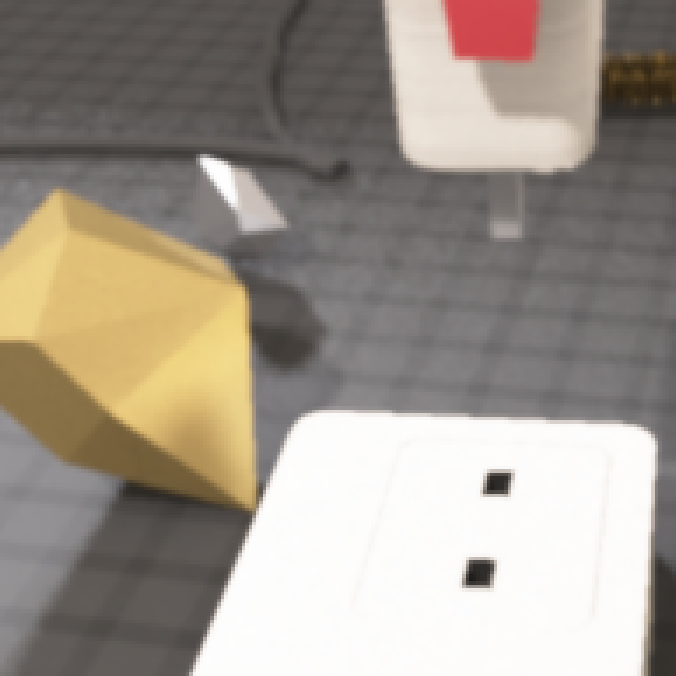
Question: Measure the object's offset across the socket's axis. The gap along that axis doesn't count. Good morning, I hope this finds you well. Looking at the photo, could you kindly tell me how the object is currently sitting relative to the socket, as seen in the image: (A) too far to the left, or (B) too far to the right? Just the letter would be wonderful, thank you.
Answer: B
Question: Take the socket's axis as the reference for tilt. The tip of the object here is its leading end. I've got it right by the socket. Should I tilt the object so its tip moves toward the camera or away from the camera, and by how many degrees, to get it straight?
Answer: Tip toward the camera, 13°
